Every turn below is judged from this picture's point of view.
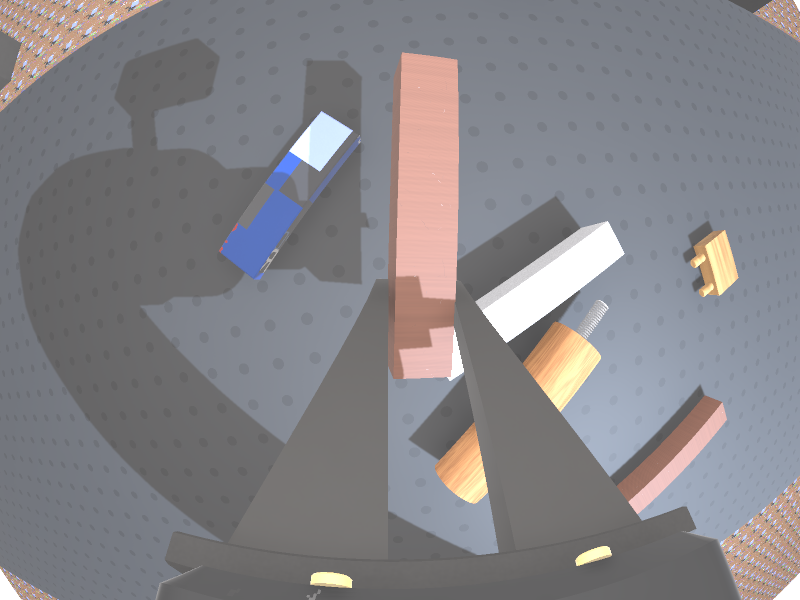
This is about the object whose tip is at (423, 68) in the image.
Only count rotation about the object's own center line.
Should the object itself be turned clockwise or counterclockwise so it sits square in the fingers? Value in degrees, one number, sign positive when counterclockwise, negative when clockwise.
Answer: 7

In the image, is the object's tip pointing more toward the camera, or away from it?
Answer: away
